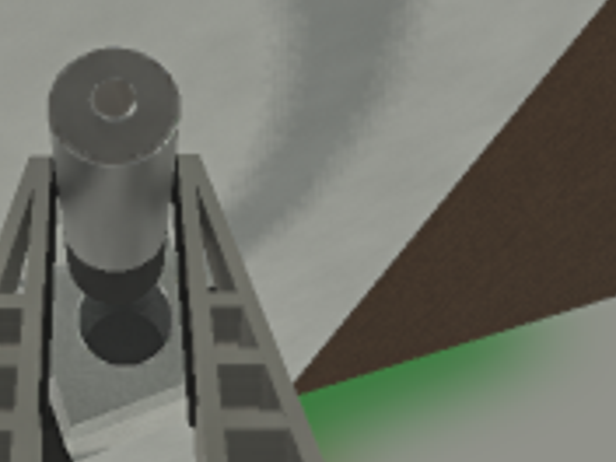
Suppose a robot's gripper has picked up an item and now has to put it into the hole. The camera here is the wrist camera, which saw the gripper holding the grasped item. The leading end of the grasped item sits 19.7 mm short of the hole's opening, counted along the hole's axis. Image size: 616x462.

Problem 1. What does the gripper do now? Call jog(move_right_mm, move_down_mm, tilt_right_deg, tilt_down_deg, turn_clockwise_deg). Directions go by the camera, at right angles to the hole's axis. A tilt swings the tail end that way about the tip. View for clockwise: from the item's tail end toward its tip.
jog(1.3, 4.6, 0, 4, 0)
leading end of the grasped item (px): (115, 258)
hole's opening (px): (124, 318)
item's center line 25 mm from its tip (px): (114, 193)
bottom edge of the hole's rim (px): (125, 365)
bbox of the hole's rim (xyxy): [78, 272, 171, 365]
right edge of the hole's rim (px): (171, 317)
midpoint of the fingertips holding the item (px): (114, 168)
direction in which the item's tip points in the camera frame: [0.02, 0.47, 0.88]
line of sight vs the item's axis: 19.0°
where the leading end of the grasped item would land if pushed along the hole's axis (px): (116, 290)
